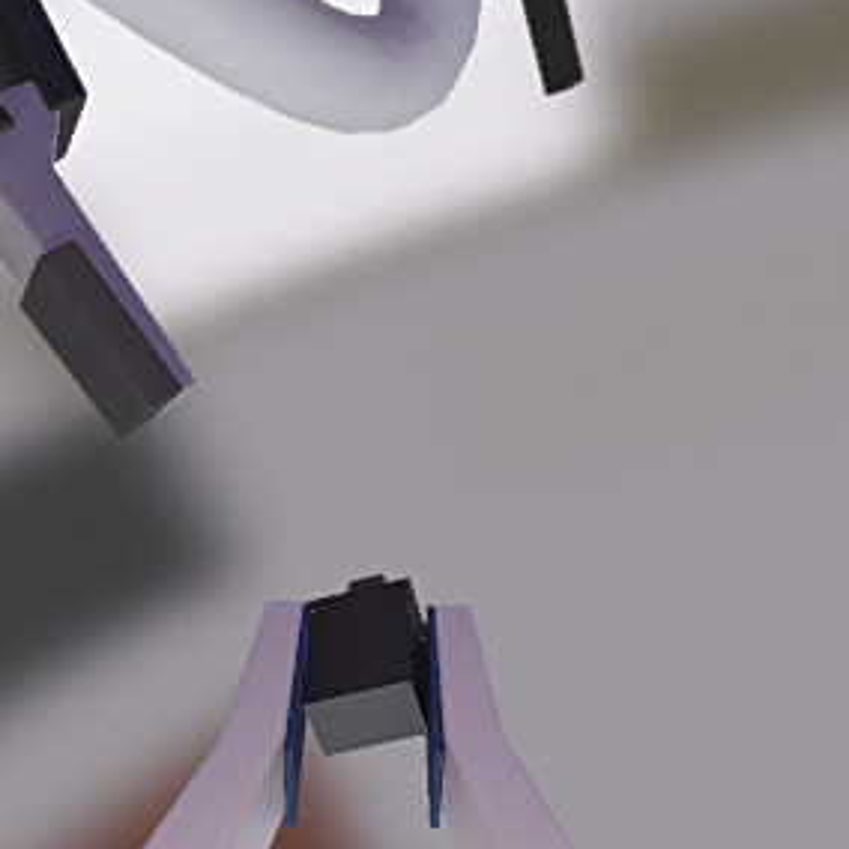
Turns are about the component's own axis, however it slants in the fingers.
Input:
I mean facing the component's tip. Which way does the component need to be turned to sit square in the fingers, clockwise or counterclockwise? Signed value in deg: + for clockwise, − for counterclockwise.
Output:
-18

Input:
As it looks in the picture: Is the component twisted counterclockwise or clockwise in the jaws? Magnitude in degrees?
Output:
counterclockwise, 18°
